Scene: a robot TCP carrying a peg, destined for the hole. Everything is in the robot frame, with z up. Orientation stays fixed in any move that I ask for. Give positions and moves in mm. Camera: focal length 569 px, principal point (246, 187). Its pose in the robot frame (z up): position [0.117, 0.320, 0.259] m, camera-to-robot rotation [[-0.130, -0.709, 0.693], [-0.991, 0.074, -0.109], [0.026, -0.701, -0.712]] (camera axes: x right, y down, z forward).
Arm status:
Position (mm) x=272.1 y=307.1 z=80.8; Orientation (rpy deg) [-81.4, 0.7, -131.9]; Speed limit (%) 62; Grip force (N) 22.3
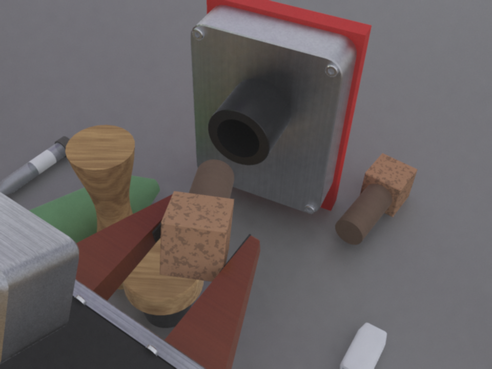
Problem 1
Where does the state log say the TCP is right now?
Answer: x=272.1 y=307.1 z=80.8
